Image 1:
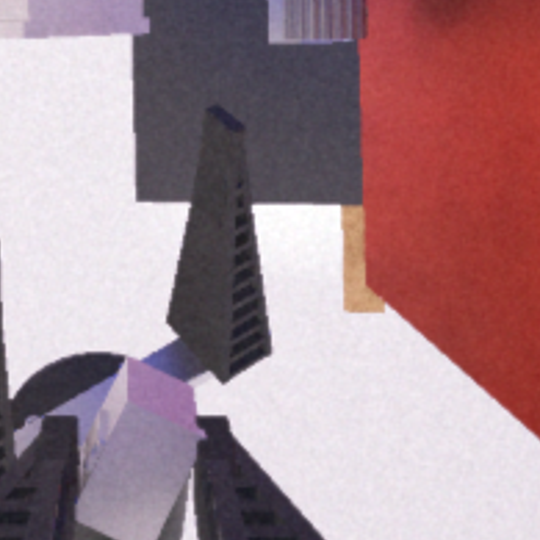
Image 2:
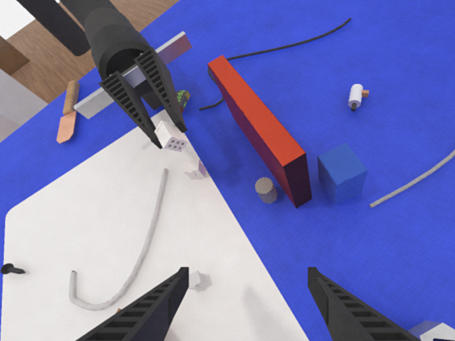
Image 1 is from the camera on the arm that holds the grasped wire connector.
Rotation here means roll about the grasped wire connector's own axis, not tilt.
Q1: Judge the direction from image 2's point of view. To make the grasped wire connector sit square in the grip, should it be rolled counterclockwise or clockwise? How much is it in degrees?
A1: 26° clockwise
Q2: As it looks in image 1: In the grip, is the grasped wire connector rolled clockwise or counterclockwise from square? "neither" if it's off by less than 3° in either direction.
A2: Clockwise
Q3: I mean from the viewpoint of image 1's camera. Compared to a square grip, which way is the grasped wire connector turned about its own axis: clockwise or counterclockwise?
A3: Clockwise
